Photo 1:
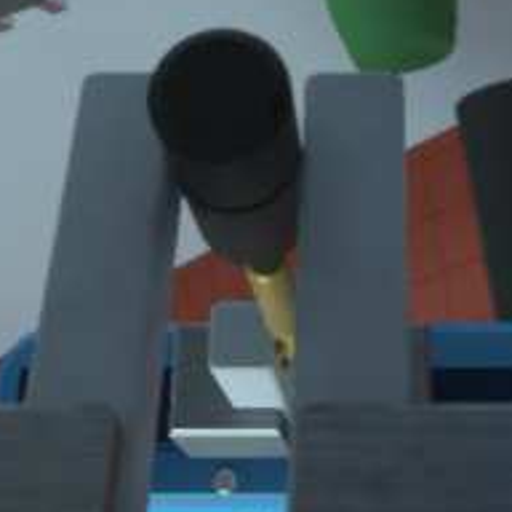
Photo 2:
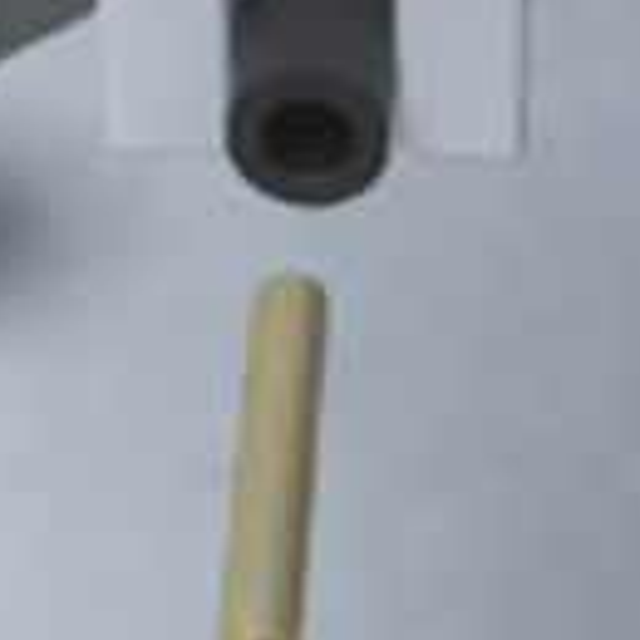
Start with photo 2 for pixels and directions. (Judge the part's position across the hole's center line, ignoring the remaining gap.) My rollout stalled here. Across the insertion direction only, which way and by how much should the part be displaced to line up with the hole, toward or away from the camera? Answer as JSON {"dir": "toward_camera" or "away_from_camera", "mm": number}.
{"dir": "away_from_camera", "mm": 0.8}
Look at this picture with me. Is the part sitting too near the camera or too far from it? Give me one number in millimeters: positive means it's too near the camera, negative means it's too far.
+0.8 mm
